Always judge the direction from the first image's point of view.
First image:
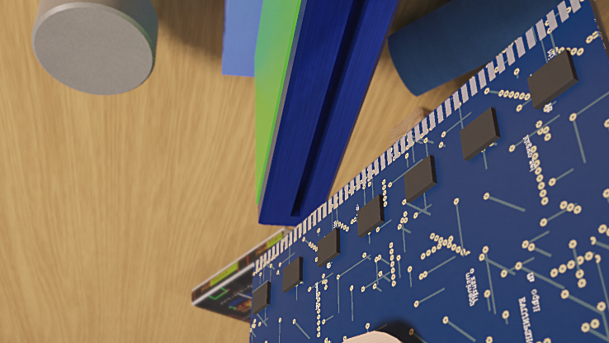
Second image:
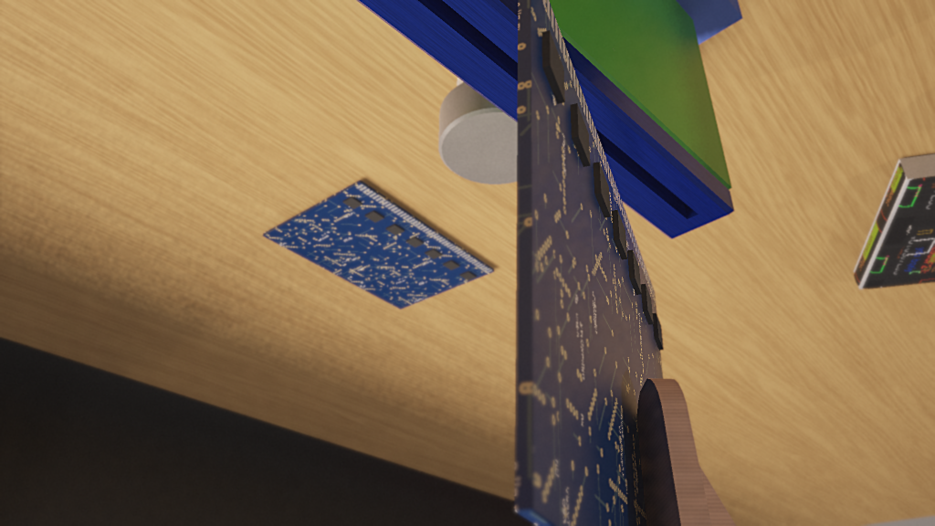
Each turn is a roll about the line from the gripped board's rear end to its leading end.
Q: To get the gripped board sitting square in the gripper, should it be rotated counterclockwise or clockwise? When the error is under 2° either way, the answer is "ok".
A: Clockwise
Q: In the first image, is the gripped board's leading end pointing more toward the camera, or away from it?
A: Away
